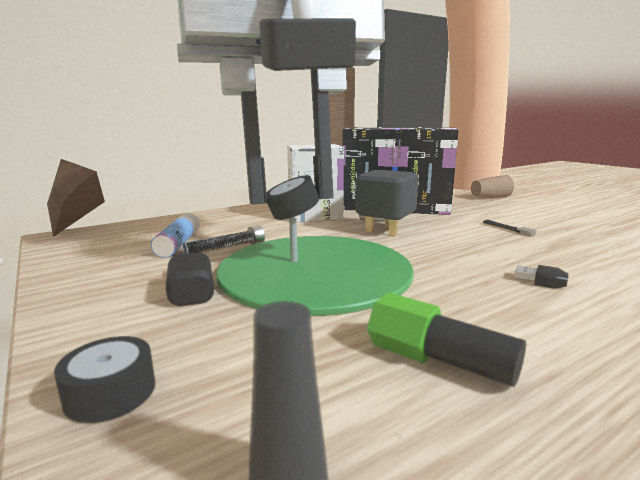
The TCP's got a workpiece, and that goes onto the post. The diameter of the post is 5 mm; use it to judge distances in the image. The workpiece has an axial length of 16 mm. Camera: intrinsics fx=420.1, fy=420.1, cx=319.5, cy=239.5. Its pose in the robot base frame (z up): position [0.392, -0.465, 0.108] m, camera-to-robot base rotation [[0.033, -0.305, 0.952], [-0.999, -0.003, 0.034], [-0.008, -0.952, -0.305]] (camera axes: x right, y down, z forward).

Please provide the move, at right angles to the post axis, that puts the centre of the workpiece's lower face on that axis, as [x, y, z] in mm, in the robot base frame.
[-0.2, 2.8, 0.0]
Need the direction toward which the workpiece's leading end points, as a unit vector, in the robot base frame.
[0.11, -0.35, -0.93]
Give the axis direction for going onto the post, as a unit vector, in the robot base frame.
[0.00, 0.00, -1.00]
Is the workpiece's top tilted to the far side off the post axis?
no
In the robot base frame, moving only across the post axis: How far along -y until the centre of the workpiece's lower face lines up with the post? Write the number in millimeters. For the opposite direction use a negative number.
-3
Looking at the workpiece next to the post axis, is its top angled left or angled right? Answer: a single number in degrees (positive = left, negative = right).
21
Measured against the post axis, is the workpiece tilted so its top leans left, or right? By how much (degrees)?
left, 21 deg
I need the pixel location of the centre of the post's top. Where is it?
(292, 218)
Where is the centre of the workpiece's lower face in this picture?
(296, 208)
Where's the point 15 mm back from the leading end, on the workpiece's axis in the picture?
(287, 188)
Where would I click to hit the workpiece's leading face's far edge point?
(295, 201)
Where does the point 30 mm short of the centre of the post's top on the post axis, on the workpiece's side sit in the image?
(291, 173)
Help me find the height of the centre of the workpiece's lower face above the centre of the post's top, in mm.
7 mm
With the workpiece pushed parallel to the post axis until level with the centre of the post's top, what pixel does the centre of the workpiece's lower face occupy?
(297, 218)
